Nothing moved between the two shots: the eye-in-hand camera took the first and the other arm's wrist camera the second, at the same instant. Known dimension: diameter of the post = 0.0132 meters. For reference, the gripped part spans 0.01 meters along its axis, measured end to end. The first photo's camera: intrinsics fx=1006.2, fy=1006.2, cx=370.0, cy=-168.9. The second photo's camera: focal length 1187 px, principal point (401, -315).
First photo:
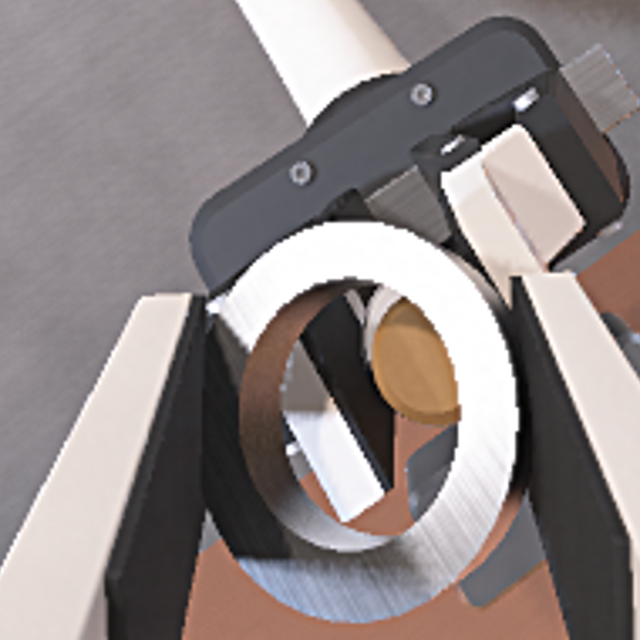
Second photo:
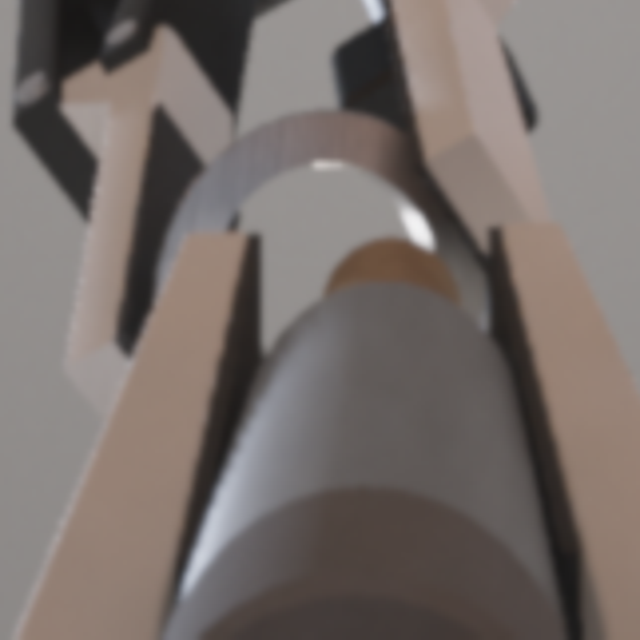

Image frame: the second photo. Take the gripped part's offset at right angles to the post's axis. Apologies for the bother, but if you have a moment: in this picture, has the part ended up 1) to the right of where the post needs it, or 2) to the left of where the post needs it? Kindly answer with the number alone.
2
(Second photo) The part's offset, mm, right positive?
-7 mm
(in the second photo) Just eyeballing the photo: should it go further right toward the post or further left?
It should go further right.
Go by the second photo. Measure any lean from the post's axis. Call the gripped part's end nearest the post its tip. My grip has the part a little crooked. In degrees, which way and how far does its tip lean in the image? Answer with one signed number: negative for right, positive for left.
-8°
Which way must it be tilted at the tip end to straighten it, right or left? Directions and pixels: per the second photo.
left
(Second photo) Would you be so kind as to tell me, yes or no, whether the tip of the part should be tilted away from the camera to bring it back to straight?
Yes
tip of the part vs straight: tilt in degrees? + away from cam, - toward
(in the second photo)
-14°
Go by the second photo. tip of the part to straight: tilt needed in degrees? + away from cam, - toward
+14°
